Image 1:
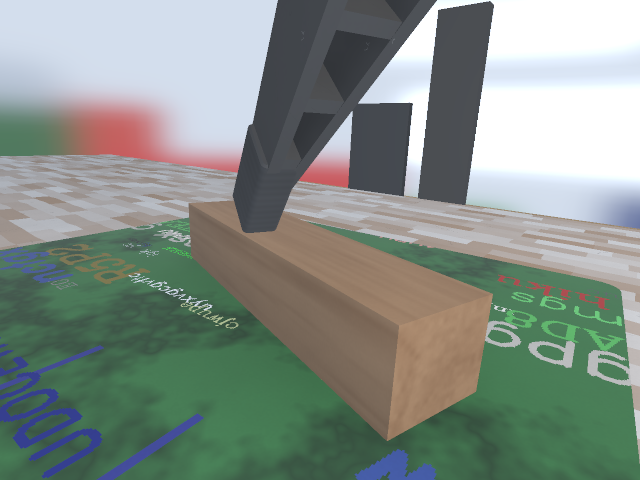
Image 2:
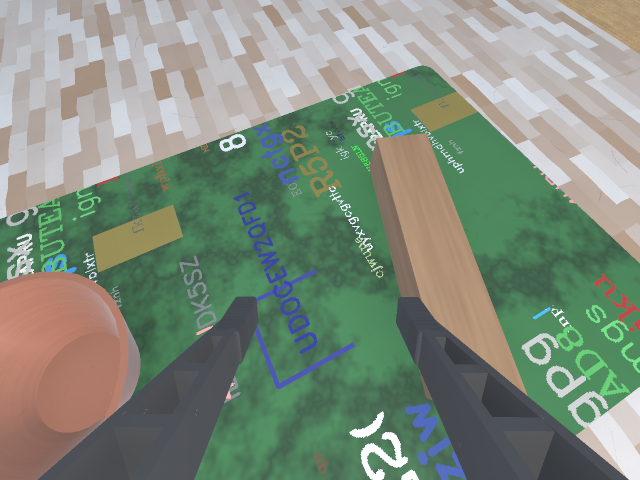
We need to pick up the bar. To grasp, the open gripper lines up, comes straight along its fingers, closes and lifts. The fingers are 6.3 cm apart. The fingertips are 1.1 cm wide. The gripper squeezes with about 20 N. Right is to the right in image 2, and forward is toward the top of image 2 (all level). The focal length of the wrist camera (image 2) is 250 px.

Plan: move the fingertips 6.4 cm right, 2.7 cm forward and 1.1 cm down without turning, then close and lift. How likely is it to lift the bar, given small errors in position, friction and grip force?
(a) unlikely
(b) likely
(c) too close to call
a

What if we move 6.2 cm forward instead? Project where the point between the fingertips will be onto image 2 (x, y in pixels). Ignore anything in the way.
[325, 194]

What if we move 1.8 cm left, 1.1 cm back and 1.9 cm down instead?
[292, 337]

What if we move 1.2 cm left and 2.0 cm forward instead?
[302, 267]

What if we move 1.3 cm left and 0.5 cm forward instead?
[297, 298]
